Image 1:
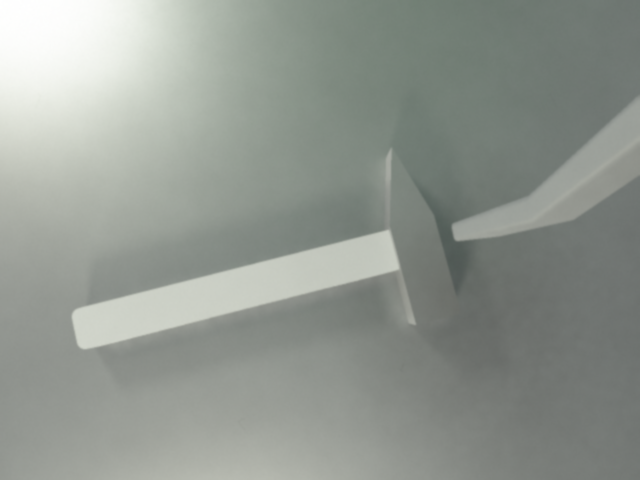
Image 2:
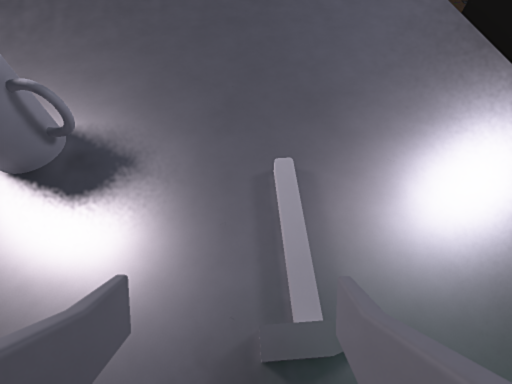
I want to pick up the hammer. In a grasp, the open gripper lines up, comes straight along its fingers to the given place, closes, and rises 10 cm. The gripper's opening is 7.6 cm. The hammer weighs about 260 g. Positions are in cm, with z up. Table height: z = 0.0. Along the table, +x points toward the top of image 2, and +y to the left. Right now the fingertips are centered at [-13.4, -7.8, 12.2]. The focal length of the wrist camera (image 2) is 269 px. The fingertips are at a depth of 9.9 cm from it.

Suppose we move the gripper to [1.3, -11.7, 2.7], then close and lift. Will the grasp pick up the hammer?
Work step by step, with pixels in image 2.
Open fingertips: [249, 163] and [328, 163]
Their height above the table: 2.7 cm
Way in: clear.
Between the pads: nothing. They close 0.4 cm short of it.
Answer: No

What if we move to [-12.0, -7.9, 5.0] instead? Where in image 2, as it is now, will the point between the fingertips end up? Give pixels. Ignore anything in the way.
[245, 305]

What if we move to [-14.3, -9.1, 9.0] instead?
[266, 341]

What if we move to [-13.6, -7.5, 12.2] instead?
[224, 313]

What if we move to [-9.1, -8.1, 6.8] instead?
[247, 249]

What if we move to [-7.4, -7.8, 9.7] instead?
[241, 202]

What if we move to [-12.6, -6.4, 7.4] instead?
[214, 308]

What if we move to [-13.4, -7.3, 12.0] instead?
[220, 307]

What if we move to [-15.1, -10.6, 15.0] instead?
[333, 357]
